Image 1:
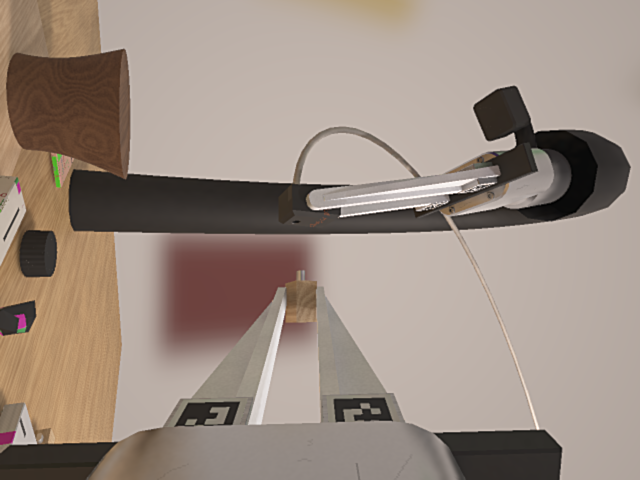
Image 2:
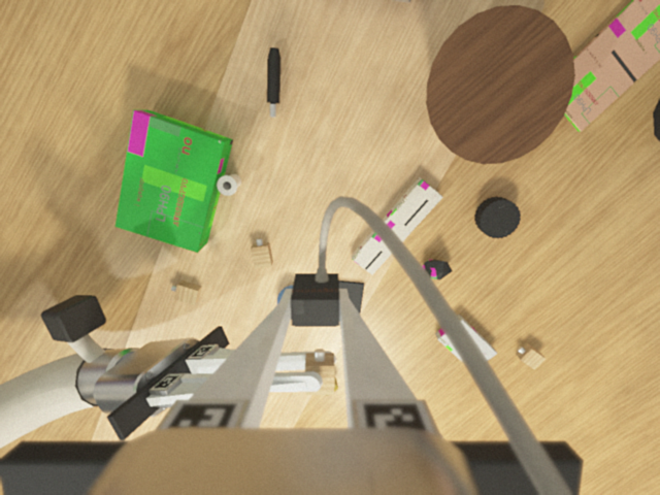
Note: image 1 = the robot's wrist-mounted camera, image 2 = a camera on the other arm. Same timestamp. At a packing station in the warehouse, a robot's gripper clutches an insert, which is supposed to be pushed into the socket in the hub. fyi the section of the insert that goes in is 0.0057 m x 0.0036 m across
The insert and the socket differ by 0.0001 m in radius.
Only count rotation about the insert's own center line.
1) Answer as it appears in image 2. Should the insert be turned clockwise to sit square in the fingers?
Yes

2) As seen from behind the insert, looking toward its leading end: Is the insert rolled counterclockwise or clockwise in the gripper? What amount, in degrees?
24° clockwise
